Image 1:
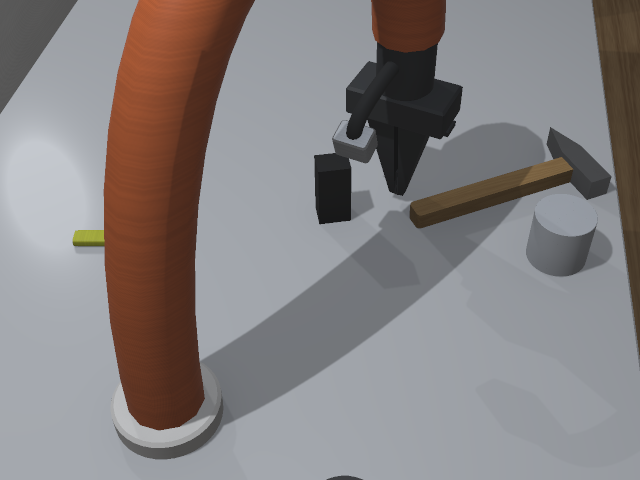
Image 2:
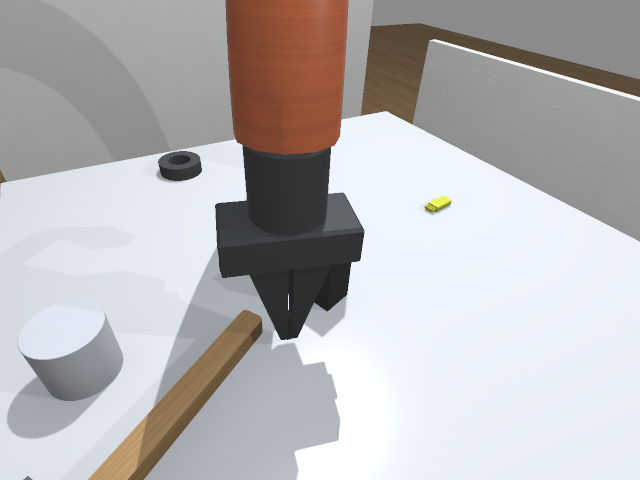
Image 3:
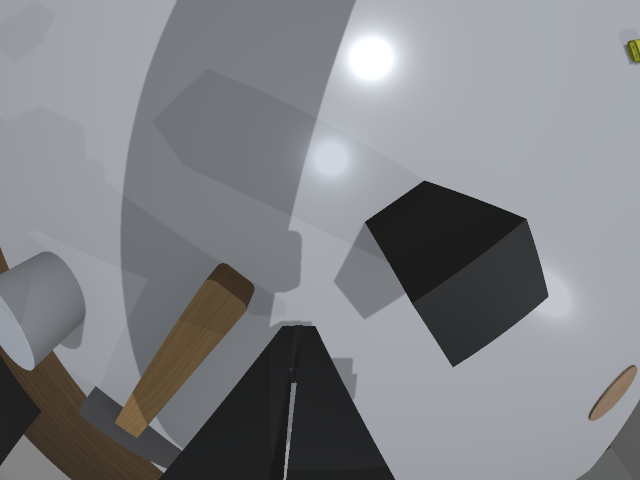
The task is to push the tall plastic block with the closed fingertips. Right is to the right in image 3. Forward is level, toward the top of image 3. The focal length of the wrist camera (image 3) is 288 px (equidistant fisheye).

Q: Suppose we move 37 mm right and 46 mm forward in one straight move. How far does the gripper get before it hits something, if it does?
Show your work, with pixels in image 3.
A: Path of the gripper's tip: (299, 331) to (386, 237)
Height above the table: 10 mm to 10 mm
After 31 mm, a finger hits the tall plastic block at (445, 352).
Answer: About 31 mm

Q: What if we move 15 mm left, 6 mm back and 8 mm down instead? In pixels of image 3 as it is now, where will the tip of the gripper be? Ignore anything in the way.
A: (271, 332)

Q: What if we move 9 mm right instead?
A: (318, 332)
